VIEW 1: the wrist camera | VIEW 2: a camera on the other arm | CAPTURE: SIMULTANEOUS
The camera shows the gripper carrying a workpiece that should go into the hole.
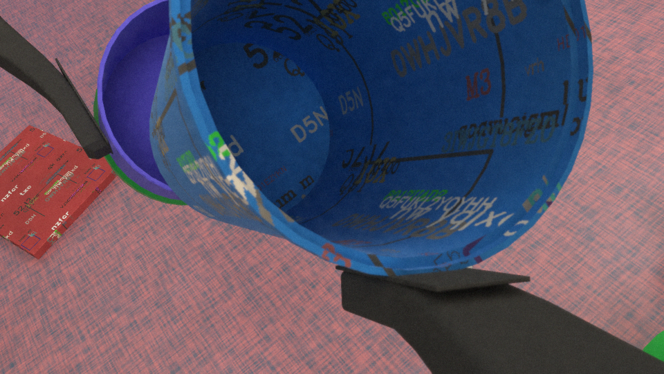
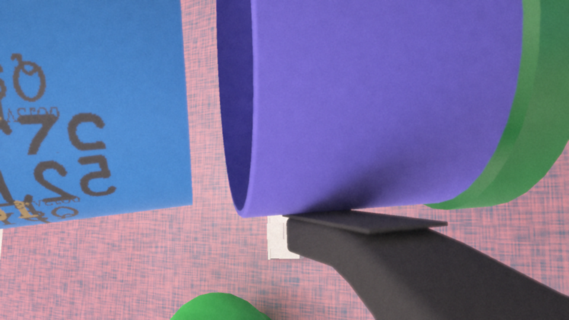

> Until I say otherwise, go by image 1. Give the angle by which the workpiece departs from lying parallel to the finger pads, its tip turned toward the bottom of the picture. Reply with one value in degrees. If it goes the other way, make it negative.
0
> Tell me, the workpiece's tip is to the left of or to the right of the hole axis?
right
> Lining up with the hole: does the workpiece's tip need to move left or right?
left
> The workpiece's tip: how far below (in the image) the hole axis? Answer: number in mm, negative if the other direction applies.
11.7
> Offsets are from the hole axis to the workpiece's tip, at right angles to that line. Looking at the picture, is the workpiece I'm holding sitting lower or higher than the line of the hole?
lower
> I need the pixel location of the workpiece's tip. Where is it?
[246, 131]
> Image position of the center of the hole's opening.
[208, 94]
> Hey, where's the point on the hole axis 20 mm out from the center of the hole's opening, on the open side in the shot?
[221, 79]
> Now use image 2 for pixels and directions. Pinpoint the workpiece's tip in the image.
[184, 79]
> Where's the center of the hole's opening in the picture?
[229, 53]
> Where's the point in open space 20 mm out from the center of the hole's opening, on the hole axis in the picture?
[117, 55]
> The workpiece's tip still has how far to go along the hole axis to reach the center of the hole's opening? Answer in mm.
8.4 mm
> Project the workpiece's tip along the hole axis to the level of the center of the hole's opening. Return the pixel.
[224, 79]
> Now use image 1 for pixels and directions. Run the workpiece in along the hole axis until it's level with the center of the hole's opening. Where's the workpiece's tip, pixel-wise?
[239, 135]
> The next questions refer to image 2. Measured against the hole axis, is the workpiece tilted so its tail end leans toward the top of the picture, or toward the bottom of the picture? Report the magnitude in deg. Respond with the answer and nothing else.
1 deg down
